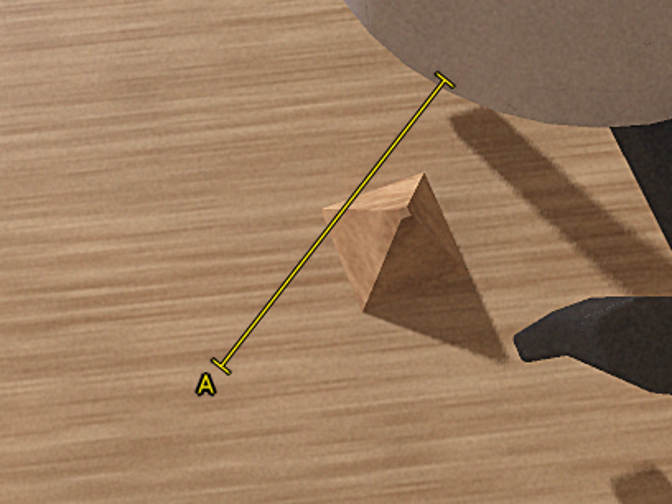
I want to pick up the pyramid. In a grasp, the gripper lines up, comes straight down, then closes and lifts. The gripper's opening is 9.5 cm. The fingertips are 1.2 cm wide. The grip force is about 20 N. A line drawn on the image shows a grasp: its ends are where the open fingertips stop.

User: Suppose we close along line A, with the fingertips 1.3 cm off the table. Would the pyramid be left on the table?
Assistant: Yes
